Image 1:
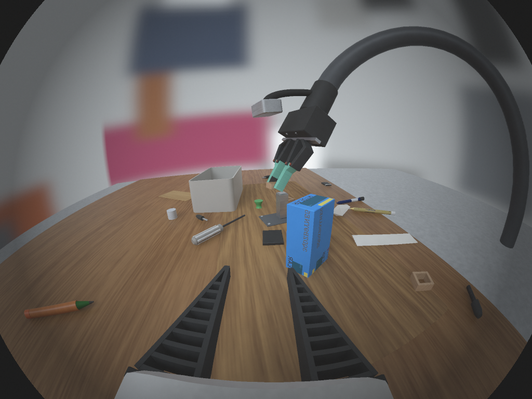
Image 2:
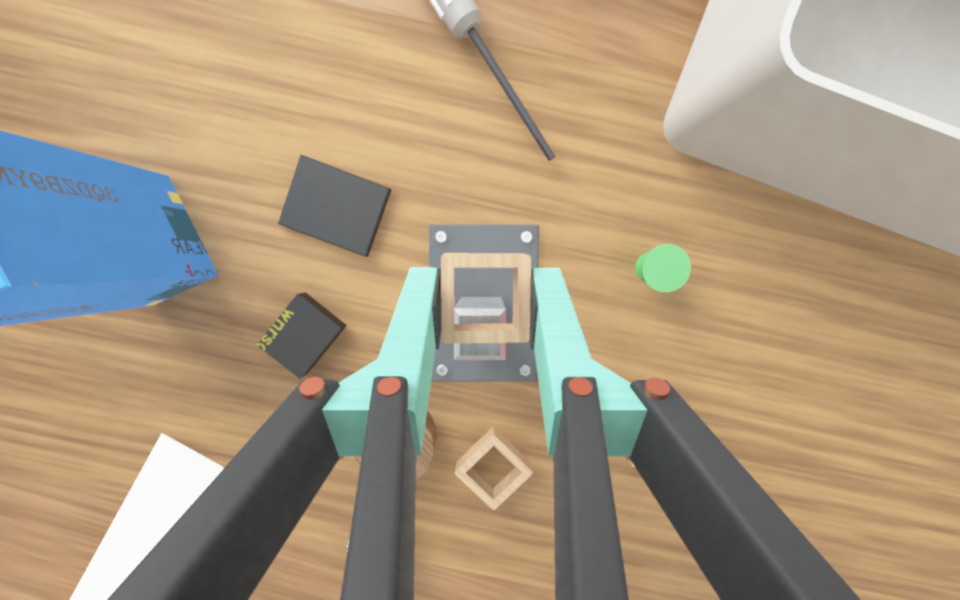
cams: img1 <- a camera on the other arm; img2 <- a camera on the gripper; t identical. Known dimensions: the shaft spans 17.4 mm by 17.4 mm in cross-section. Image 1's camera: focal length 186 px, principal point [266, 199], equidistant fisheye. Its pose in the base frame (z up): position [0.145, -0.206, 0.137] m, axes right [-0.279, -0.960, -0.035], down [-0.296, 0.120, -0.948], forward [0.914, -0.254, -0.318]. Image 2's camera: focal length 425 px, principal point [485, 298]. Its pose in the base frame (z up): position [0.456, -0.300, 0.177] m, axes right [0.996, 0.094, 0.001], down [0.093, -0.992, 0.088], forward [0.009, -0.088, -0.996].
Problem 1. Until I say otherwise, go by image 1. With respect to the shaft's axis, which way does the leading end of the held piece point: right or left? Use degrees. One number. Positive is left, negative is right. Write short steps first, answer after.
Leading end at [274, 188]
10 mm back along its center line: [274, 182]
If it were straight, that would be at [274, 182]
The difference has a component of 0.1 px right
At about 0.55 px/mm, that's 0.1 / 0.55 = 0.2 mm
Its tail end leans asin(0.2 / 10) = 1° that way, so its leading end points left
Final answer: 1

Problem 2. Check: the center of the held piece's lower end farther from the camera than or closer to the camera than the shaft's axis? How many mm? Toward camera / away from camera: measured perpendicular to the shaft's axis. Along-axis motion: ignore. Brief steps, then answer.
Leading end at [274, 188], shaft at [282, 192]
Gap along the axis ≈ 10.4 mm
Pushed straight on, it lands at [274, 193]
Its miss has a component of 0.7 px closer to the camera
Scale that way ≈ 0.15 px/mm
Offset = 0.7 / 0.15 = 4.7 mm
Final answer: closer, 4.7 mm

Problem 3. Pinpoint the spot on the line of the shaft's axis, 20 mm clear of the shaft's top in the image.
[281, 182]

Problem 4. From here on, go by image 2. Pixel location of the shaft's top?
[479, 335]

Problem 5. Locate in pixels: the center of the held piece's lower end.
[483, 294]

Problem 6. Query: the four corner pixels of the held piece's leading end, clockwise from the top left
[441, 253], [525, 253], [524, 334], [442, 335]

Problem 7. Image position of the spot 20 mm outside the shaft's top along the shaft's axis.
[478, 347]

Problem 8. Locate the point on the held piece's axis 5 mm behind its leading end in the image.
[484, 297]

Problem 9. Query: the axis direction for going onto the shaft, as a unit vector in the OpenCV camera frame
[0.00, -0.09, 1.00]

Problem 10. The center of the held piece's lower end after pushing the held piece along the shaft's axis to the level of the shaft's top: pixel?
[483, 292]

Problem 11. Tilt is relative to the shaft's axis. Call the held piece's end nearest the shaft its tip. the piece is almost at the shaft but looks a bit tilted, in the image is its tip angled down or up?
its tip is angled up.

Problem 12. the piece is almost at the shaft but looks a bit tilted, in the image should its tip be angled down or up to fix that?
its tip should be angled down.
